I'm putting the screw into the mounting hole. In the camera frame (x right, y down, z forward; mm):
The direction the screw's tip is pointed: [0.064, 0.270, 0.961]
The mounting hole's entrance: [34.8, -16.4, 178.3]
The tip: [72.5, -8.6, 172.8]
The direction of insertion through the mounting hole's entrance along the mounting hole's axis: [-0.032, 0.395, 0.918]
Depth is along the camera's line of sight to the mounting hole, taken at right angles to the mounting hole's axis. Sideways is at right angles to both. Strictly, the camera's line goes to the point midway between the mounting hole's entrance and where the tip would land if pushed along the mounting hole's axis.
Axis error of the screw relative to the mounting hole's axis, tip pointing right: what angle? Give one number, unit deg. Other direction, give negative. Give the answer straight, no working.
-0.1
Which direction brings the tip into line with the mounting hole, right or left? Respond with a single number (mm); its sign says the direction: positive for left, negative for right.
+35.9
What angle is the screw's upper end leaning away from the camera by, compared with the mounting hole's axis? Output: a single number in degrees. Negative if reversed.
-9.4
